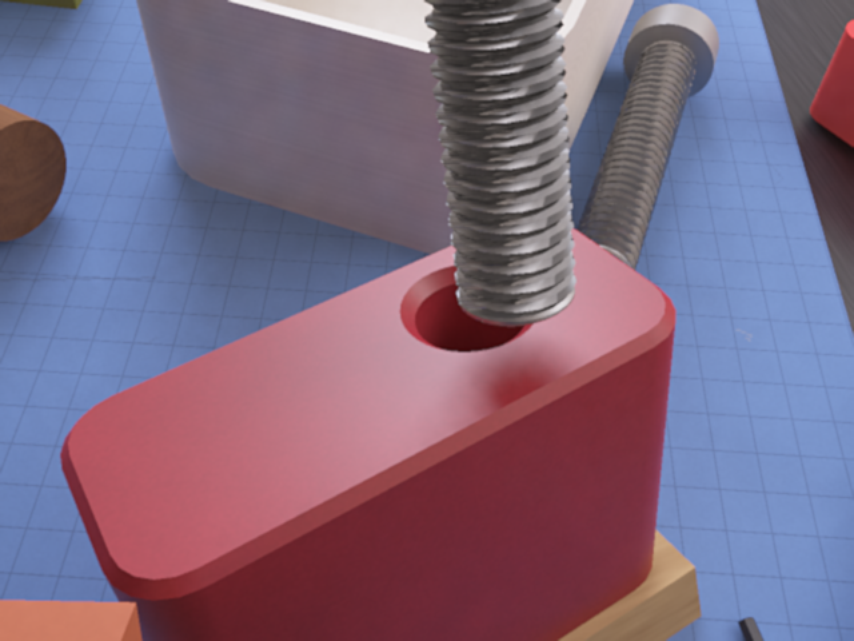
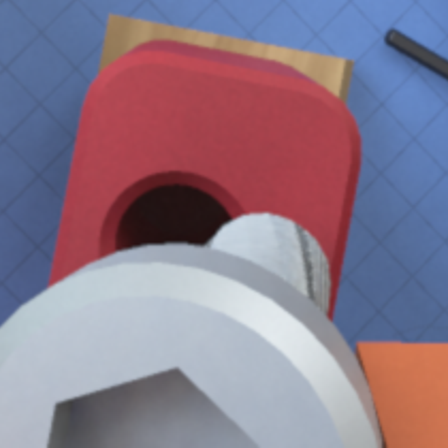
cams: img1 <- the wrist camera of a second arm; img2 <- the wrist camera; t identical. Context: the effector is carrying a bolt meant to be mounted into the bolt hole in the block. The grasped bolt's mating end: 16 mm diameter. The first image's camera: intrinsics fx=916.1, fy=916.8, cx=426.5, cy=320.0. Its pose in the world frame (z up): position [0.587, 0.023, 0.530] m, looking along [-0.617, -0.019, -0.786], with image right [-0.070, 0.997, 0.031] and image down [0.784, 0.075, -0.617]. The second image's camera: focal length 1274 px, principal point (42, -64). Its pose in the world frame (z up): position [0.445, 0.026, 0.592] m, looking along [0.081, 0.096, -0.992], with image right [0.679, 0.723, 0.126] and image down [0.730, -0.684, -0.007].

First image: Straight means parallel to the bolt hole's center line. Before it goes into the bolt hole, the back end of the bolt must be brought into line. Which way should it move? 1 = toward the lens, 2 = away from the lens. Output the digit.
1

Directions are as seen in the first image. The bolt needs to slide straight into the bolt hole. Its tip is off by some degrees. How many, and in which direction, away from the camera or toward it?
8.0 degrees, toward the camera.

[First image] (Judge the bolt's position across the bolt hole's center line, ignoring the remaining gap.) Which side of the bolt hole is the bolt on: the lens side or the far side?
the lens side

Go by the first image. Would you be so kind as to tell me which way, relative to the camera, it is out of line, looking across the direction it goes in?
Toward the camera

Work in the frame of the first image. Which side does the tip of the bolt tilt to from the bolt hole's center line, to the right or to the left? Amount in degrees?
1.4° right

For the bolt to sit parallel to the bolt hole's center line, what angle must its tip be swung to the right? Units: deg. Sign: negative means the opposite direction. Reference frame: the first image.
-1.4

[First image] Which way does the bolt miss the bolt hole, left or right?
right

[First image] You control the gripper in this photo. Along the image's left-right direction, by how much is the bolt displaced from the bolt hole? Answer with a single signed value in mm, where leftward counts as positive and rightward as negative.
-6.6 mm
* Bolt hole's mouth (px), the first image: (469, 305)
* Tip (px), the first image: (516, 296)
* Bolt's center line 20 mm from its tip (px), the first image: (505, 155)
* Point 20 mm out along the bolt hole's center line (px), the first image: (459, 188)
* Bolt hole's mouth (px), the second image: (176, 249)
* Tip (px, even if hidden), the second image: (266, 276)
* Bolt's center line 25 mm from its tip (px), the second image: (250, 306)
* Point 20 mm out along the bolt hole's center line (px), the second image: (174, 281)
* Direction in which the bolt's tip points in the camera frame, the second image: [0.23, 0.13, 0.96]
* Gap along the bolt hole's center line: 8.3 mm
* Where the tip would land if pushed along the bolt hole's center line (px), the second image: (262, 262)
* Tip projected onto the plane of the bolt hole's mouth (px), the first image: (518, 343)
